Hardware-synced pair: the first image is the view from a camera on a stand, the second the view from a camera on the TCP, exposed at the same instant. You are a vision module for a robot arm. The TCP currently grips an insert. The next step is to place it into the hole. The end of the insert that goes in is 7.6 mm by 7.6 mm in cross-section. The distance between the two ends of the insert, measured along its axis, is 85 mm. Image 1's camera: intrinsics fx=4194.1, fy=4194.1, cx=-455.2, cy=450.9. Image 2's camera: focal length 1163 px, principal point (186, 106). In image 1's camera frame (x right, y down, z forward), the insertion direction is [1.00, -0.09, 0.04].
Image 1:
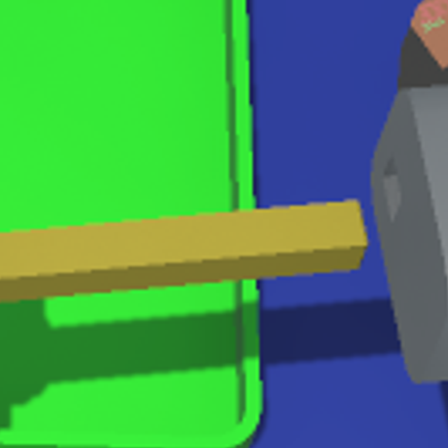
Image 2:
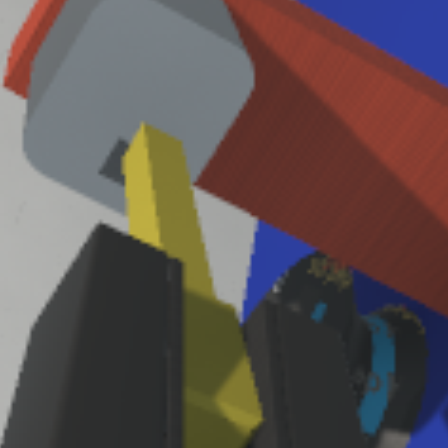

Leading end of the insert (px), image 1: (360, 234)
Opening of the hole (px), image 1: (391, 187)
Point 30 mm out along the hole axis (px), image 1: (191, 206)
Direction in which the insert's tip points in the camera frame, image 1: [1.00, -0.09, 0.04]
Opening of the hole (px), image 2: (127, 165)
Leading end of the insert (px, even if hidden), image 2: (152, 148)
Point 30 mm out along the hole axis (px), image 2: (134, 238)
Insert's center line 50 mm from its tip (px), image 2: (173, 286)
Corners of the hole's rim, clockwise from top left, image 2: (119, 137), (157, 157), (135, 192), (98, 173)
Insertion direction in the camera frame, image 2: [-0.08, -0.34, 0.94]
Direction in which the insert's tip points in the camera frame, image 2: [-0.08, -0.34, 0.94]
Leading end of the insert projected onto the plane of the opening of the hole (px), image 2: (150, 136)
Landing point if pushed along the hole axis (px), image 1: (399, 231)
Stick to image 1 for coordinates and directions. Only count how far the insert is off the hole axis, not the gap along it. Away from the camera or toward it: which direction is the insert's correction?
Away from the camera.
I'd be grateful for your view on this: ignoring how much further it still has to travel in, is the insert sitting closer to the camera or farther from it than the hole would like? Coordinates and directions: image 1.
closer
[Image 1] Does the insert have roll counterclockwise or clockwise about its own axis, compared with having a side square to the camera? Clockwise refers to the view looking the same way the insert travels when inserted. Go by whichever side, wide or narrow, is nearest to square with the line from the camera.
Counterclockwise
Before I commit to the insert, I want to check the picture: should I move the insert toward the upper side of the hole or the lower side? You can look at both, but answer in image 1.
Move it toward the upper side in the picture.
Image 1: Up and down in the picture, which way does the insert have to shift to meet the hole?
Up
